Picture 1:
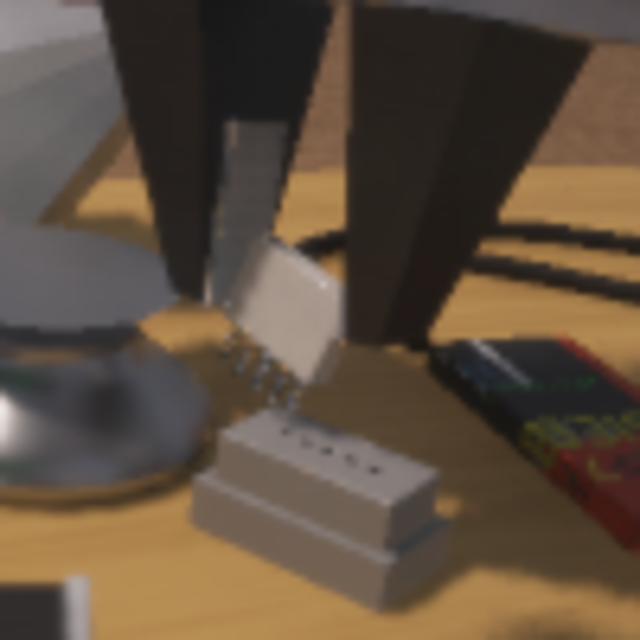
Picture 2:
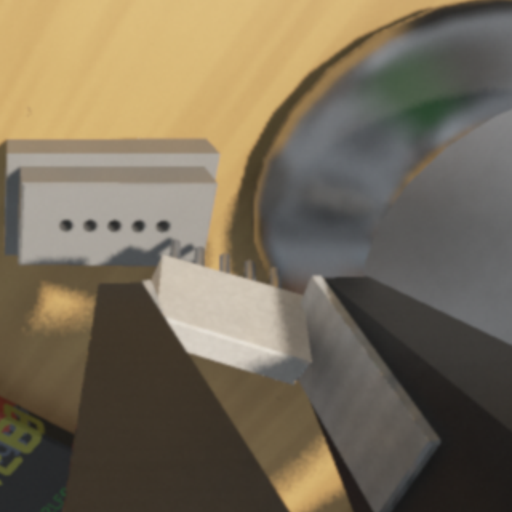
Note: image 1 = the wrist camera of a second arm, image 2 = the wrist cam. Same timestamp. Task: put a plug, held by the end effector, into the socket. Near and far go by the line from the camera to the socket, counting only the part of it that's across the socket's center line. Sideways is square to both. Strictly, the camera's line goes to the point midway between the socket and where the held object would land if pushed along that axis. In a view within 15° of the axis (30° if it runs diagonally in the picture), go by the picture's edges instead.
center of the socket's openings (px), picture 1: (330, 450)
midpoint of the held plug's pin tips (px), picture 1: (254, 387)
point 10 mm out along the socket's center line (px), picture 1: (340, 382)
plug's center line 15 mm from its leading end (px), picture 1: (299, 295)
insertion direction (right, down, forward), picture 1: [-0.07, 0.86, 0.50]
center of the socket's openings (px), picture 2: (114, 226)
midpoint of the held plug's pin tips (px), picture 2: (224, 256)
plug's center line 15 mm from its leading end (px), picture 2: (224, 327)
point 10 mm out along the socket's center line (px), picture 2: (125, 257)
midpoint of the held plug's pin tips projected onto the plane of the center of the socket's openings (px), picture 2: (218, 248)
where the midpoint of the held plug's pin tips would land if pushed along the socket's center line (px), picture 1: (251, 405)
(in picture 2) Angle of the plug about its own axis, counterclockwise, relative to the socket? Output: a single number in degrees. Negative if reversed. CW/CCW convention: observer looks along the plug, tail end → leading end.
-11
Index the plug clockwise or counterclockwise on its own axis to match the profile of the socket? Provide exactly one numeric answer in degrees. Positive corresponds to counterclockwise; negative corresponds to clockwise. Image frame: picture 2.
11
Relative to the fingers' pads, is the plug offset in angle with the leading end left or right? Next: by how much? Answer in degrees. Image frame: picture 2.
right, 18 degrees
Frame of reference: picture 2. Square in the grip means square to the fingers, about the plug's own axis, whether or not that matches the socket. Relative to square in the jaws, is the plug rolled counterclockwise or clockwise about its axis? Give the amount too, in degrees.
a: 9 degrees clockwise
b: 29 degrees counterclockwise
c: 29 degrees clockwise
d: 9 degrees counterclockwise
a
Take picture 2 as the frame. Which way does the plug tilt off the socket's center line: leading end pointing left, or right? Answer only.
right
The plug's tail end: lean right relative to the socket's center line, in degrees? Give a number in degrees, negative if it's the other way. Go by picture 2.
-18
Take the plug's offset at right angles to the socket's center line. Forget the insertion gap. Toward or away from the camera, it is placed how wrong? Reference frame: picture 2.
Too far away from the camera
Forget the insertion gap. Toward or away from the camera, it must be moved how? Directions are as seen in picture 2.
Toward the camera
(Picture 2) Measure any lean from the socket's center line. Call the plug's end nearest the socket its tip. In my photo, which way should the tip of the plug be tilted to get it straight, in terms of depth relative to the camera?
Away from the camera
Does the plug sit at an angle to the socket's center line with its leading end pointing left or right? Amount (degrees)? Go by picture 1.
left, 18 degrees
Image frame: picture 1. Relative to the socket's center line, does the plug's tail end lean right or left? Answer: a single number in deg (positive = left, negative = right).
-18
